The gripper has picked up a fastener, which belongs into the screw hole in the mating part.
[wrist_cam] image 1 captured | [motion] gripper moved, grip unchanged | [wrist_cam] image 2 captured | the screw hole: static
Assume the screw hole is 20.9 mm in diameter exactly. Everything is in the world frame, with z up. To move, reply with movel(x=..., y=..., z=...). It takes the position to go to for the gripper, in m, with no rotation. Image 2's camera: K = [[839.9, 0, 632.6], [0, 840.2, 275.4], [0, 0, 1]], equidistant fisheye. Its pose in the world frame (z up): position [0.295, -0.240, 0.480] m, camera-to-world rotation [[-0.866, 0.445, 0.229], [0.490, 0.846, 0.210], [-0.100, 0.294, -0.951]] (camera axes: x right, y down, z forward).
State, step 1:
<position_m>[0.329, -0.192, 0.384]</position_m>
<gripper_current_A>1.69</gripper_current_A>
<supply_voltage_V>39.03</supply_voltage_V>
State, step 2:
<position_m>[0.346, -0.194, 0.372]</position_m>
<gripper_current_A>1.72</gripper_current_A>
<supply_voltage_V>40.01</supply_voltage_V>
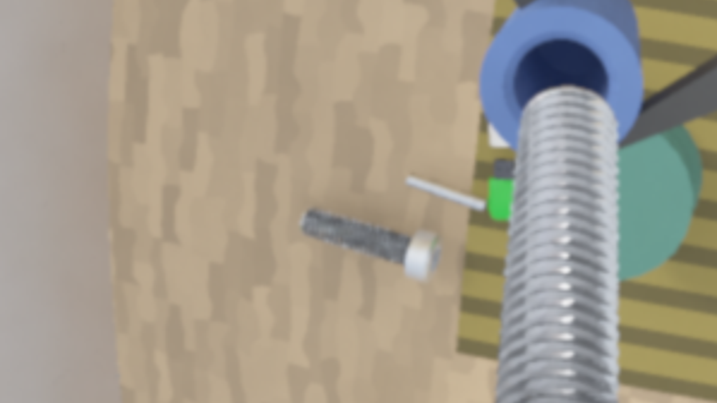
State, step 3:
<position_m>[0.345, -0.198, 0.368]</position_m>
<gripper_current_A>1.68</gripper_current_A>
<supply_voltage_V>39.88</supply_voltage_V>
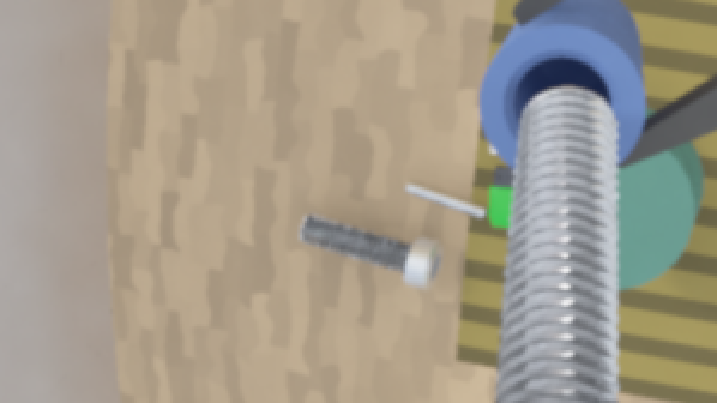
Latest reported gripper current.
1.68 A
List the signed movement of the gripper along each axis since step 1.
[0.016, -0.006, -0.016]
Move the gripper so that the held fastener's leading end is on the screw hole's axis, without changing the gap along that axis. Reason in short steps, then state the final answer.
Now at [0.345, -0.198, 0.368]
Move by [0.001, -0.002, 0.000]
x: 0.345 + 0.001 = 0.346
y: -0.198 - 0.002 = -0.200
z: 0.368 + 0.000 = 0.368
=> movel(x=0.346, y=-0.200, z=0.368)
